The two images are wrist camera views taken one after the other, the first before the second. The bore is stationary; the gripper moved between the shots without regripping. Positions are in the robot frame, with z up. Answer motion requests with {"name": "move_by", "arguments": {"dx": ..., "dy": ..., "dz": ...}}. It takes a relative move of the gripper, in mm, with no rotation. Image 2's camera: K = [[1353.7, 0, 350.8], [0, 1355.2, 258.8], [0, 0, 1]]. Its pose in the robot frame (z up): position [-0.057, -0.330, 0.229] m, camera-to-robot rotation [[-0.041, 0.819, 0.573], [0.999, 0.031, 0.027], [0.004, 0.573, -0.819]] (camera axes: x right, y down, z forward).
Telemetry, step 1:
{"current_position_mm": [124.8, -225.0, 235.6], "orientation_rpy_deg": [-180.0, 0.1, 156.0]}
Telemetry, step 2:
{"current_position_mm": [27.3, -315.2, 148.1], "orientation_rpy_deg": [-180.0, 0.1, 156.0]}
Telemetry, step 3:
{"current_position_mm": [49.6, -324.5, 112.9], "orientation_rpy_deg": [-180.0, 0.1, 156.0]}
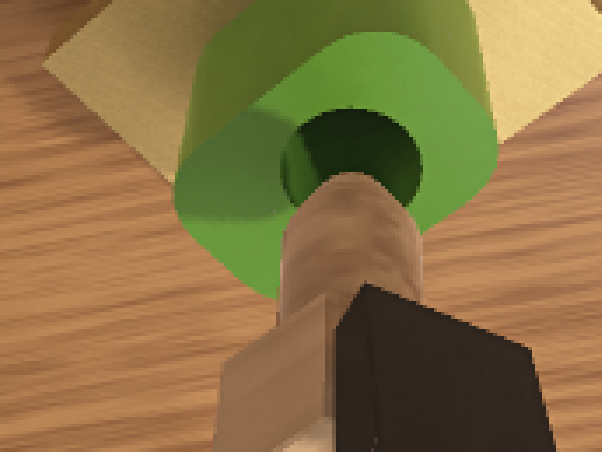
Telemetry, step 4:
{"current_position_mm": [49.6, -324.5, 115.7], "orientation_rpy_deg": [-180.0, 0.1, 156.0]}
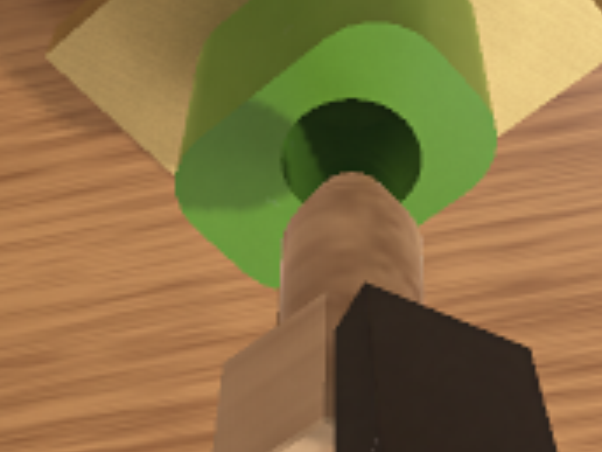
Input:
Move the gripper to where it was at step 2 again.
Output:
{"name": "move_by", "arguments": {"dx": -22.3, "dy": 9.3, "dz": 32.4}}

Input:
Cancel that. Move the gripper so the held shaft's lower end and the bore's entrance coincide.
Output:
{"name": "move_by", "arguments": {"dx": 0.0, "dy": 0.0, "dz": -11.7}}
